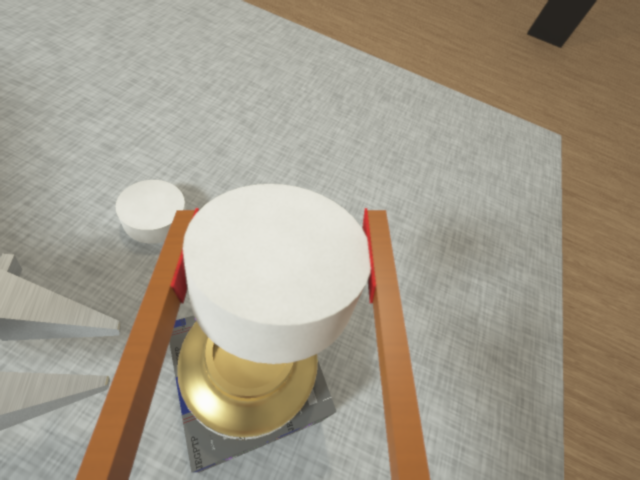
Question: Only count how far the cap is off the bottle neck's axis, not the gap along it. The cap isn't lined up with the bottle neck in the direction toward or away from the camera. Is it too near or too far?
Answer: Too near
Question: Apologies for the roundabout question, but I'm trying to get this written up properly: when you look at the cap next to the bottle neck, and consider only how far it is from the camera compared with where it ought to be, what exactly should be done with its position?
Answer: Move it farther from the camera
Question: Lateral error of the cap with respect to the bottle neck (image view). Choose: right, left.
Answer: Right
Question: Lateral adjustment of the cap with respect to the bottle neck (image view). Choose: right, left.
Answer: Left
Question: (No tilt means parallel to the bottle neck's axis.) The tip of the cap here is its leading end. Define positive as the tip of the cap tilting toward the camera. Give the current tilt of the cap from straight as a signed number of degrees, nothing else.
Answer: 10
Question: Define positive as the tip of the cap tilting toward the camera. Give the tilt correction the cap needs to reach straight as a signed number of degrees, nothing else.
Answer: -10
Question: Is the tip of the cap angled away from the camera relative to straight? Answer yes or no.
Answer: no
